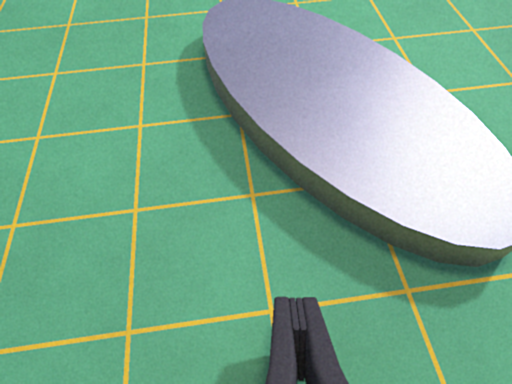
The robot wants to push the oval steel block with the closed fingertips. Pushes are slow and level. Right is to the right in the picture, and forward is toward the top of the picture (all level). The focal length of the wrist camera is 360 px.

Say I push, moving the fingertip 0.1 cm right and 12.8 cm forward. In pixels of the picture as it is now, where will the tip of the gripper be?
(282, 75)

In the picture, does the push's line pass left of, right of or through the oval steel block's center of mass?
Left of it

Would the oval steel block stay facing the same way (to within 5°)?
No

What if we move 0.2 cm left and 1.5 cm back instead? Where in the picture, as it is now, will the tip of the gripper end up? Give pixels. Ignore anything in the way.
(292, 373)

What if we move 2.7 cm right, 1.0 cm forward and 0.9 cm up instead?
(375, 284)

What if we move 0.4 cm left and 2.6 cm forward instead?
(279, 250)
